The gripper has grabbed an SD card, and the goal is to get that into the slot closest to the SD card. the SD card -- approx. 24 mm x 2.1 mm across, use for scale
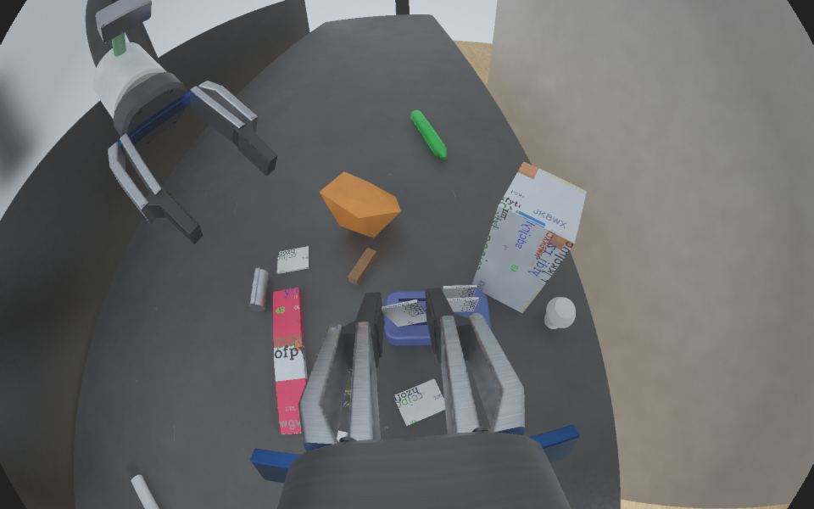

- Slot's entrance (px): (415, 323)
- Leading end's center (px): (413, 322)
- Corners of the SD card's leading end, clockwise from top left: (397, 324), (430, 318), (430, 320), (397, 326)
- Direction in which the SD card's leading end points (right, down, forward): [0.32, 0.54, 0.78]
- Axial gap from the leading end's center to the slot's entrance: 3.6 mm
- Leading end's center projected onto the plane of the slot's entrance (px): (413, 324)
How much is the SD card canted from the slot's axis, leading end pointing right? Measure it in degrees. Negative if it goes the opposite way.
+17
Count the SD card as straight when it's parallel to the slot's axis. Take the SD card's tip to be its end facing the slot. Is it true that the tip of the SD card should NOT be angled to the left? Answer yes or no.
no
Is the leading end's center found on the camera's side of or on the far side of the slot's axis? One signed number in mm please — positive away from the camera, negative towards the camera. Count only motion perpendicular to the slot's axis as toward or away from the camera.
-0.7
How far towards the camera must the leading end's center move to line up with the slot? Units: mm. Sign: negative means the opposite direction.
-0.7
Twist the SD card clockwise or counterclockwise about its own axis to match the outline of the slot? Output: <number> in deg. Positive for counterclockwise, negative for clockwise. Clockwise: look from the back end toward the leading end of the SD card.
-4
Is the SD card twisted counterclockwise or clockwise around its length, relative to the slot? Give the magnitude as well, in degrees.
Counterclockwise, 4 deg
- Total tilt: 17 deg
